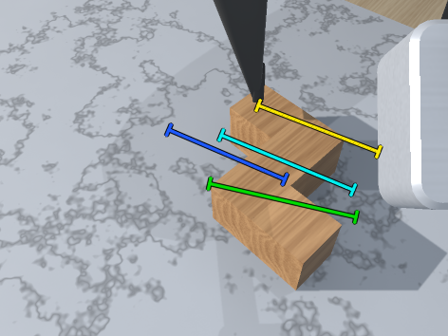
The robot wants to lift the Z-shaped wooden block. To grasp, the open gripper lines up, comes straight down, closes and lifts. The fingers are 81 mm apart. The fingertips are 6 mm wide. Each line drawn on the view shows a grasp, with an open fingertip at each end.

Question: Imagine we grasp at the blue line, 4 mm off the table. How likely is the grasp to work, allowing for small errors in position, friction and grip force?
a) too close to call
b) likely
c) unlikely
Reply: c
